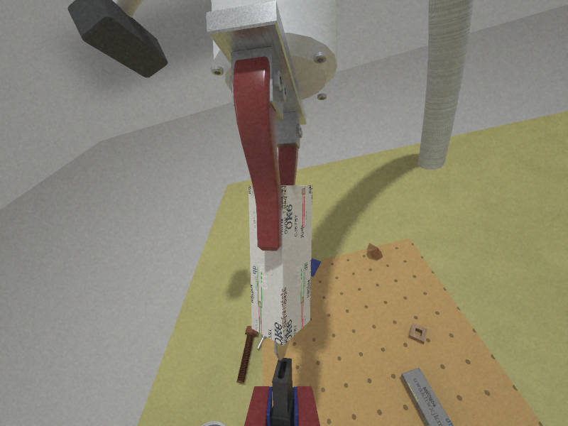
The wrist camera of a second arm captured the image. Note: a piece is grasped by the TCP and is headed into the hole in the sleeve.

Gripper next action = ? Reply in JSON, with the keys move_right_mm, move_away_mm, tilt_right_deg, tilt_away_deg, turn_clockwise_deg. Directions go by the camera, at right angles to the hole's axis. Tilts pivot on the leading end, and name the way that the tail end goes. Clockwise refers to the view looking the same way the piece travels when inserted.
{"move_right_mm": 0.1, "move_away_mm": 5.2, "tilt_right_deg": -2, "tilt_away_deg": 0, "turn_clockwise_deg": -27}
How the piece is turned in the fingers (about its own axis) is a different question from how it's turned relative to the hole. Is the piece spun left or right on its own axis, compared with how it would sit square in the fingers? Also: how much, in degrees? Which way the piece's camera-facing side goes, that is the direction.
left, 27°
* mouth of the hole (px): x=282, y=369
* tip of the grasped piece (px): x=281, y=357
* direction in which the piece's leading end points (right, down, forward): [0.00, 0.99, 0.13]
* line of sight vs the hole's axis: 48°
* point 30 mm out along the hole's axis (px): x=280, y=319
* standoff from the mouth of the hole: 11.6 mm
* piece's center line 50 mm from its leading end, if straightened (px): x=278, y=267
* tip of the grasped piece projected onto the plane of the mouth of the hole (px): x=282, y=377
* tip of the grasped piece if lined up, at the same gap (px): x=281, y=350
